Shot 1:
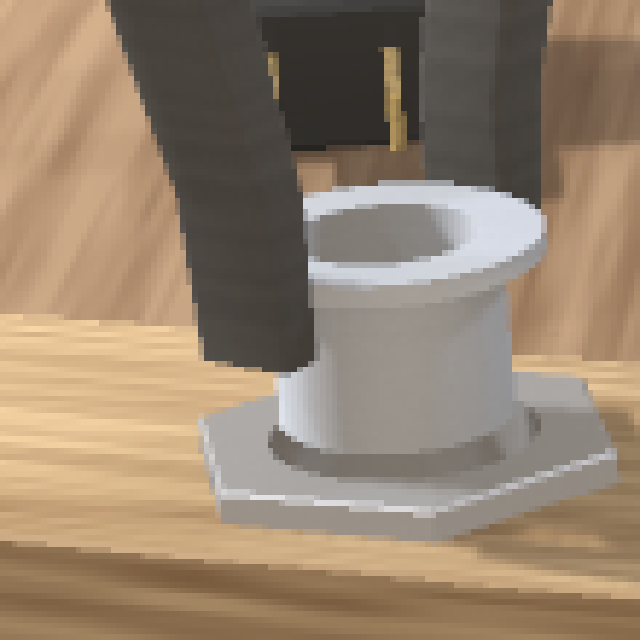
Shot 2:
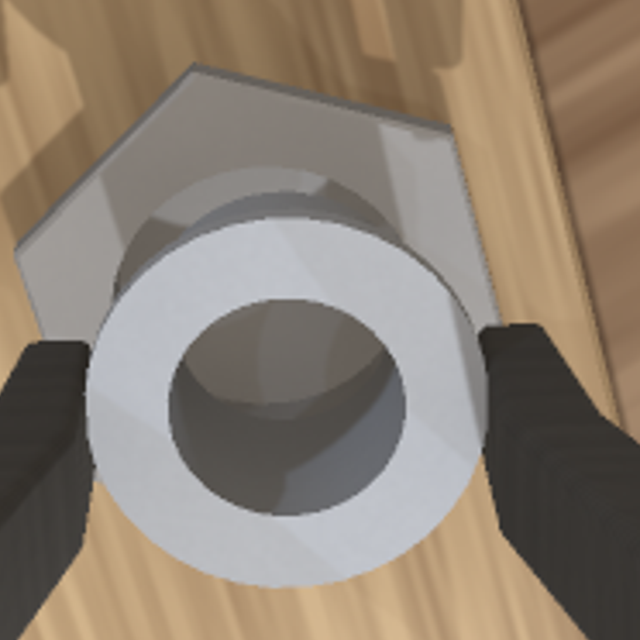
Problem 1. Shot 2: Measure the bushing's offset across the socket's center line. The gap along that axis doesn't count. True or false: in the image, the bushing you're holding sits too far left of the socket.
False
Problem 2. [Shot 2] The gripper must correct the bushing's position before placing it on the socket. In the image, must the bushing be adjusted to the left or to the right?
To the left
